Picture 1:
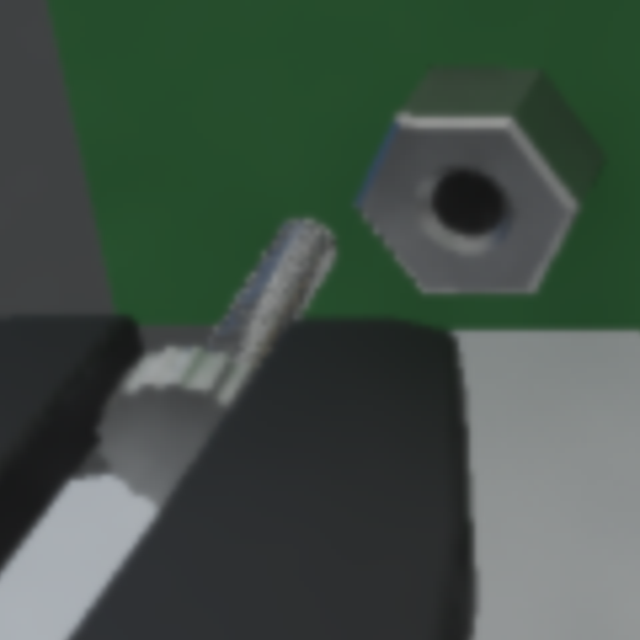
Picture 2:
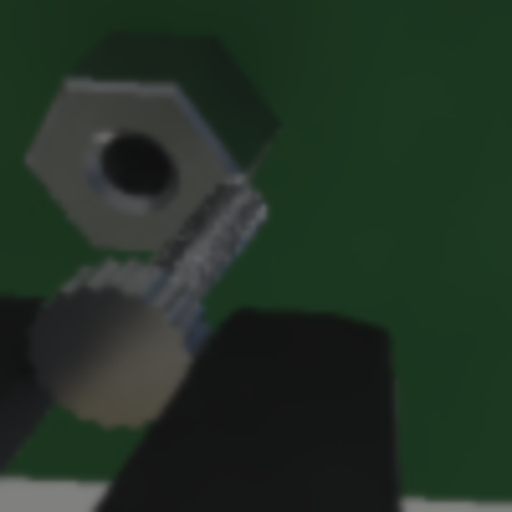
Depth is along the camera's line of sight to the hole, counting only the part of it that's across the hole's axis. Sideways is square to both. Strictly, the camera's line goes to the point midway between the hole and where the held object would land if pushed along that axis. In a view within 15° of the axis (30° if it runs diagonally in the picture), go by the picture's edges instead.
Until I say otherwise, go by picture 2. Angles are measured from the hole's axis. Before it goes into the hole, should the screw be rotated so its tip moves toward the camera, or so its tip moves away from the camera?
It should be rotated so its tip moves toward the camera.

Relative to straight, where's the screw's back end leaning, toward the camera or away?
It's leaning toward the camera.

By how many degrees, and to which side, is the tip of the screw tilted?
2.7° to the right

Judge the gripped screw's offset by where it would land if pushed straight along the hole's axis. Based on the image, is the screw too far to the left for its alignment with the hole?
No

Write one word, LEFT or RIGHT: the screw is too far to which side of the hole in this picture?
RIGHT

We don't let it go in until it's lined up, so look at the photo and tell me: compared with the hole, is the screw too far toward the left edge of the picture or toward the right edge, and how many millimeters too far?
Toward the right edge, 5.2 mm
